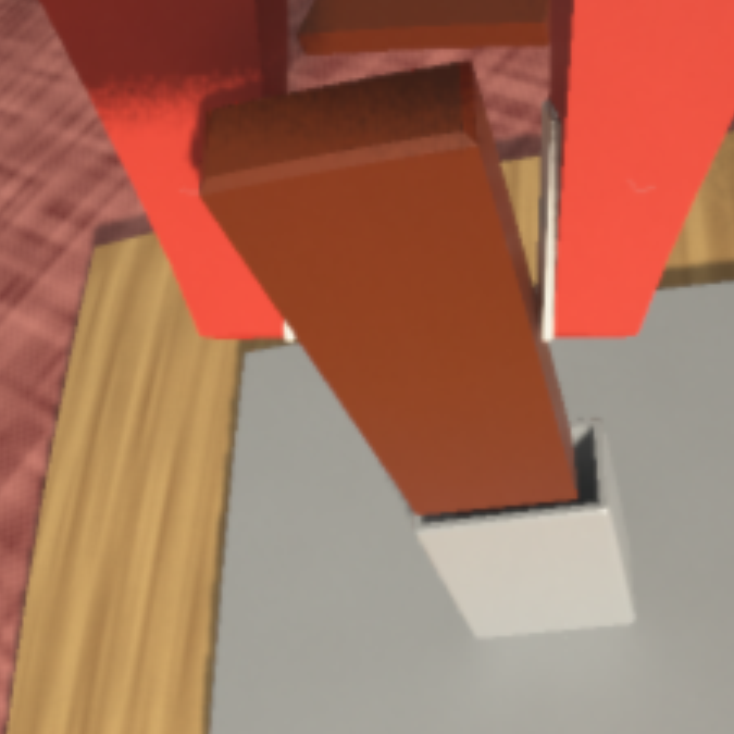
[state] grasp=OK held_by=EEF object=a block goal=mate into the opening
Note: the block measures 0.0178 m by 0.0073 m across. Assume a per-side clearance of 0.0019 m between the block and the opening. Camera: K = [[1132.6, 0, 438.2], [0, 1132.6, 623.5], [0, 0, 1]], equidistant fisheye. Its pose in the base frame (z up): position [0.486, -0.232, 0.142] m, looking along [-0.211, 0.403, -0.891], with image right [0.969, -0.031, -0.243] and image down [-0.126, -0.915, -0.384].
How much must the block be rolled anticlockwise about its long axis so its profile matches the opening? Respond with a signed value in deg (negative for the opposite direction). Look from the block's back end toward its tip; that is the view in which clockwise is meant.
0
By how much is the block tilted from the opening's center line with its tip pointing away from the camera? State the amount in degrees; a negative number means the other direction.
9
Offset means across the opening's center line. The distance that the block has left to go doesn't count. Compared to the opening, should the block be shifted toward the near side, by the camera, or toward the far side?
Toward the far side, 6.2 mm.
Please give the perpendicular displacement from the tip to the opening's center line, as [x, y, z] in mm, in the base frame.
[-0.1, 6.4, 0.0]
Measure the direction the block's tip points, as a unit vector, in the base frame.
[-0.03, 0.15, -0.99]
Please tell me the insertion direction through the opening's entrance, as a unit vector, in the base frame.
[0.00, 0.00, -1.00]
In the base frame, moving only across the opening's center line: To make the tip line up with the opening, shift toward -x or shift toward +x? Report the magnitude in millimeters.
-x, 0.1 mm
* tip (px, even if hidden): (495, 478)
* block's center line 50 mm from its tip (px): (380, 223)
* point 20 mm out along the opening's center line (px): (471, 379)
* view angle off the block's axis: 24°
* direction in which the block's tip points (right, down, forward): [0.21, 0.25, 0.95]
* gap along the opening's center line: 9.7 mm
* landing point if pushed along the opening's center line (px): (511, 519)
